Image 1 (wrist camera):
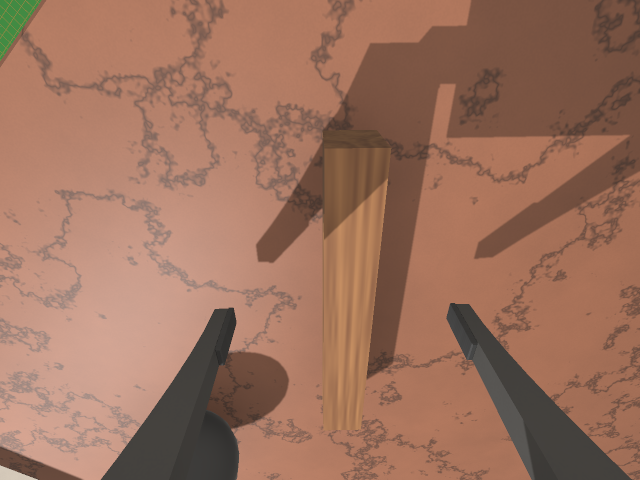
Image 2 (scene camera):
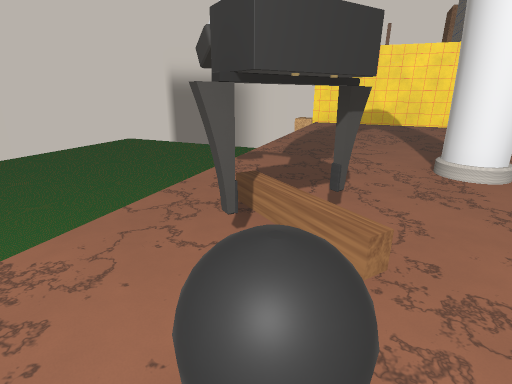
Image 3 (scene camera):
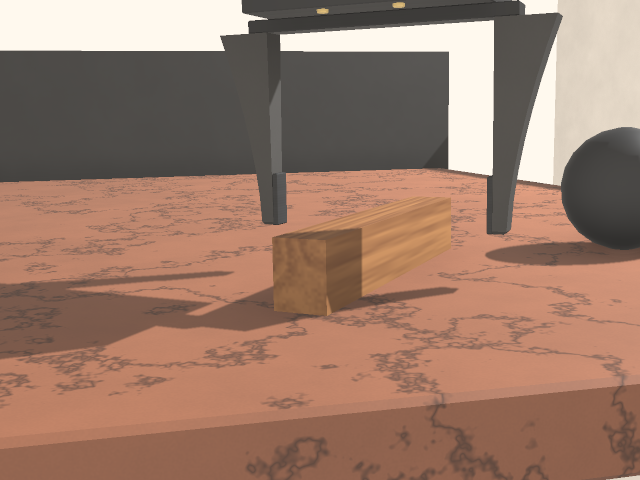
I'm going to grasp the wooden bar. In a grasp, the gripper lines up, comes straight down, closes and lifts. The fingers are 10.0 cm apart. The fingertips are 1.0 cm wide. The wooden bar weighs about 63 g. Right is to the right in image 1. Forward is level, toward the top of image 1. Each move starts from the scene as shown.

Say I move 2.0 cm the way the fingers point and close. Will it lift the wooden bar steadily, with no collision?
Yes.

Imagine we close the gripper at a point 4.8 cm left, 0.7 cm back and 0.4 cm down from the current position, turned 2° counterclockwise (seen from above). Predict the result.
A finger hits the wooden bar on the way in.

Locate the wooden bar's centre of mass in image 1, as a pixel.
(345, 307)

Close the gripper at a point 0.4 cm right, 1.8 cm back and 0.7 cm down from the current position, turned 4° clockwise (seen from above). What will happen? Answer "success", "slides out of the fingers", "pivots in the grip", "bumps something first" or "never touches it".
success

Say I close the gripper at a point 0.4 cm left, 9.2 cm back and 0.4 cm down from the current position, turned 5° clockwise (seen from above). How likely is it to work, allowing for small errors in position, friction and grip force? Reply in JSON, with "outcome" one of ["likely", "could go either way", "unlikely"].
{"outcome": "unlikely"}

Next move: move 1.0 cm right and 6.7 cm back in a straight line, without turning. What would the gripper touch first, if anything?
Nothing

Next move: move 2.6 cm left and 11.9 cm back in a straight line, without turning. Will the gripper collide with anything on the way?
Yes

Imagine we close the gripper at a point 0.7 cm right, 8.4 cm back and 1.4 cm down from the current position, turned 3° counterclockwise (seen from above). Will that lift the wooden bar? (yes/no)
yes

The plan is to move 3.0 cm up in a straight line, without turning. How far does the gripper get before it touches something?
All the way

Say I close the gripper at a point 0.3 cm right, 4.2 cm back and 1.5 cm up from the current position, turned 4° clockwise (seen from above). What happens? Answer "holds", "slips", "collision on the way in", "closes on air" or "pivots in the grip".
closes on air

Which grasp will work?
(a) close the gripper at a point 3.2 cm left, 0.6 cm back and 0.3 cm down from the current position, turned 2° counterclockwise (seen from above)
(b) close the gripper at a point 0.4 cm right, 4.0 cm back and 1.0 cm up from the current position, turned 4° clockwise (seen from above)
(a)
